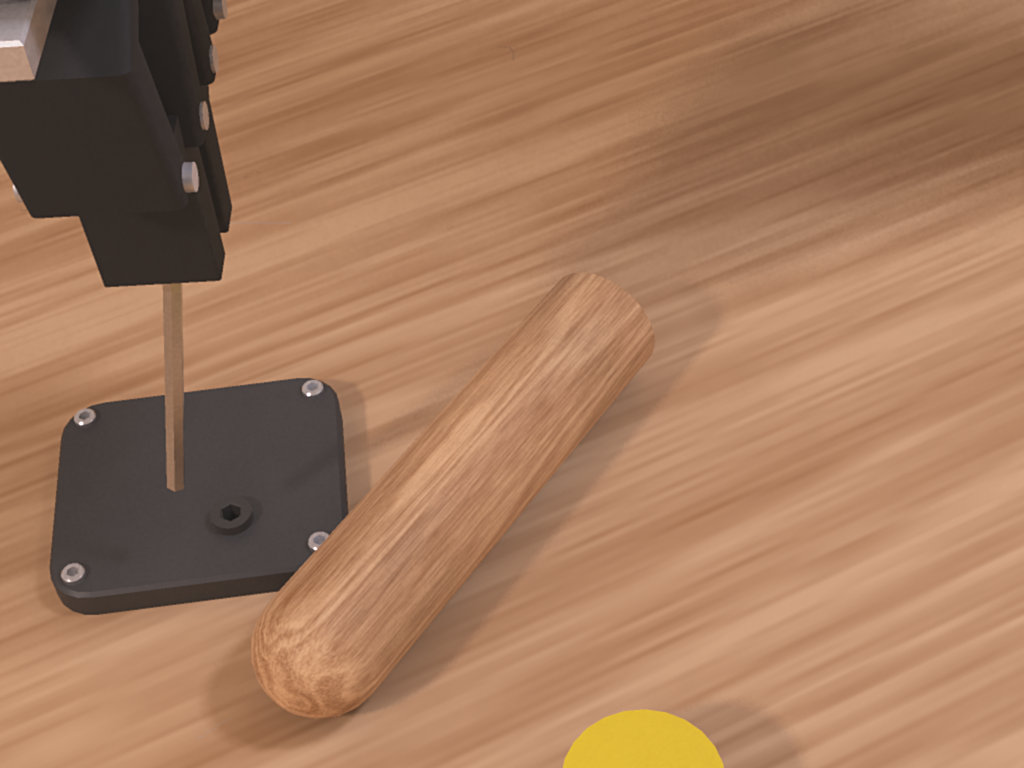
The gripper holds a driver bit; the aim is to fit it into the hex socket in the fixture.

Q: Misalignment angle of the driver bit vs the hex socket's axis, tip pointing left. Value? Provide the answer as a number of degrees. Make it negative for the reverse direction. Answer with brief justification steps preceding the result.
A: Tip at [176, 485]
30 mm back along its center line: [174, 369]
If it were straight, that would be at [142, 380]
The difference has a component of 33.4 px right
At about 5.54 px/mm, that's 33.4 / 5.54 = 6.0 mm
Its back end leans asin(6.0 / 30) = 12° that way, so its tip points left
=> 12
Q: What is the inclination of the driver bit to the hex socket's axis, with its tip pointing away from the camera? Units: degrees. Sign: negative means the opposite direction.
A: -2
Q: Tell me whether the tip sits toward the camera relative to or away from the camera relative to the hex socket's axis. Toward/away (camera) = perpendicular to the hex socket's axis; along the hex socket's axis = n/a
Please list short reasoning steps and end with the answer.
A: Tip at [176, 485], hex socket at [230, 512]
Gap along the axis ≈ 19.4 mm
Pushed straight in, it lands at [195, 547]
Its miss has a component of 23.2 px toward the camera
Scale that way ≈ 3.7 px/mm
Offset = 23.2 / 3.7 = 6.3 mm
=> Toward
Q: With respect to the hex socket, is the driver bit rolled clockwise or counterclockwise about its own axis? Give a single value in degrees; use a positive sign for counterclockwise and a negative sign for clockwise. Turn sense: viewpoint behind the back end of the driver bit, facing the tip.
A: -6
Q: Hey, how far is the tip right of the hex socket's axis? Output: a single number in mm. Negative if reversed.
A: -8.8
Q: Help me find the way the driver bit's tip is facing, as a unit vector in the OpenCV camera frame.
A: [-0.11, 0.76, 0.65]
